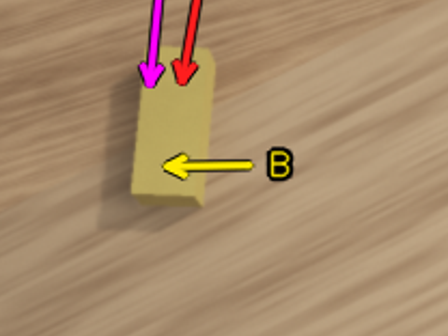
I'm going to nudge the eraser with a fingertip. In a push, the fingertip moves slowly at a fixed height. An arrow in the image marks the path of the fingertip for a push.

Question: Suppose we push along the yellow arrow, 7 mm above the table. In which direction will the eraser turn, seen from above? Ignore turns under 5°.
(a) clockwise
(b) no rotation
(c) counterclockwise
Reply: a

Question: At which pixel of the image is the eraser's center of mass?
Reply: [174, 126]

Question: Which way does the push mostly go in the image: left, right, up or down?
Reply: left
